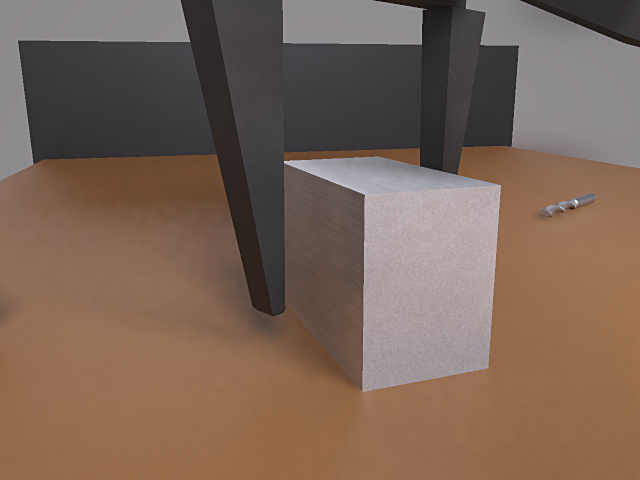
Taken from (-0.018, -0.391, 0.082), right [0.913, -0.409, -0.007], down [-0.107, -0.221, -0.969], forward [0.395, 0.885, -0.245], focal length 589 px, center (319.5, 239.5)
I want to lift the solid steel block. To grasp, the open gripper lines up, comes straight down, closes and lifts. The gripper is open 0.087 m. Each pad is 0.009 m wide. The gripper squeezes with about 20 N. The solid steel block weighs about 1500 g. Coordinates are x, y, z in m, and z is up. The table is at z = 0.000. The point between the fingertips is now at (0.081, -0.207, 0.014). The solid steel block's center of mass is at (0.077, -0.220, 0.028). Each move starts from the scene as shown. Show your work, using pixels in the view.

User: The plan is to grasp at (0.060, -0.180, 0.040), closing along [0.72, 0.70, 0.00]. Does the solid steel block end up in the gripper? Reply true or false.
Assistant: Open fingertips: (224, 227) and (323, 187)
Their height above the table: 0.040 m
Way in: clear.
The fingers overlap it by 0.016 m from their tips.
They meet a corner or a slope.
That's too steep for friction to hold.
Answer: false

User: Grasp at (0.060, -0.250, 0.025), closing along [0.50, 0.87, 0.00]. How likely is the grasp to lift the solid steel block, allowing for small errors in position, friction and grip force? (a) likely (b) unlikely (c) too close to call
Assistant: Open fingertips: (362, 361) and (370, 253)
Their height above the table: 0.025 m
Way in: a finger hits the solid steel block at (360, 169).
Answer: b
